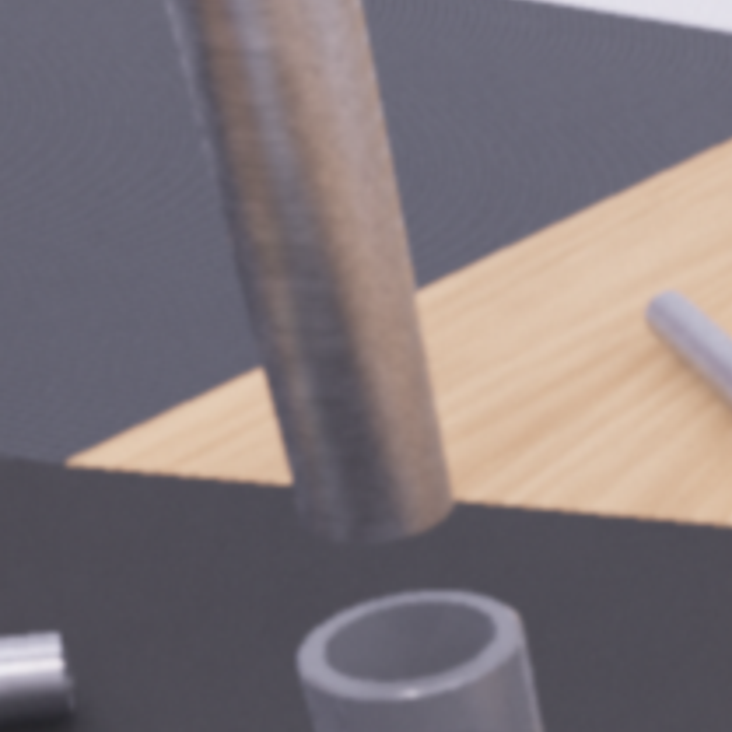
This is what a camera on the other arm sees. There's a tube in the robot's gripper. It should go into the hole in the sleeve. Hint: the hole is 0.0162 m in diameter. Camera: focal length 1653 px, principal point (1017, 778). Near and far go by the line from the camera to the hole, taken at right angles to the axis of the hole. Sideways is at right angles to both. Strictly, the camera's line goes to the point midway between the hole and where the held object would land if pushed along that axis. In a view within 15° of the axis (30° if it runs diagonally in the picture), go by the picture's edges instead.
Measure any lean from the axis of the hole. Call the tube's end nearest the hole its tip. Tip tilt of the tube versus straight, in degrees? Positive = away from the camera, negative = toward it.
+5.7°

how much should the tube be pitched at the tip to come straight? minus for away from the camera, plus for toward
+5.7°

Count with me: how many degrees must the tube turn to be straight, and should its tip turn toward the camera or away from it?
5.7 degrees, toward the camera.

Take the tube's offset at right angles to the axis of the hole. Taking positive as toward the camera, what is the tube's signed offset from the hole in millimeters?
-9 mm
